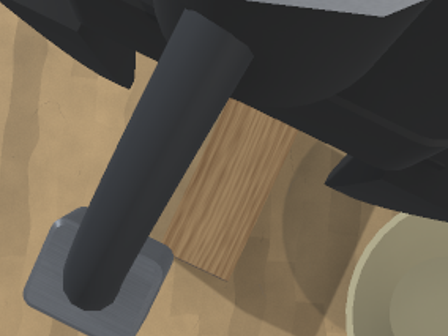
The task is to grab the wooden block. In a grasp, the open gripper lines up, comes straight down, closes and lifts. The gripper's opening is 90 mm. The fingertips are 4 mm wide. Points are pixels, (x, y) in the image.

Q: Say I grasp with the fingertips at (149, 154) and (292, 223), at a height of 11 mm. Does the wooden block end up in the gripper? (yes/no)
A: yes
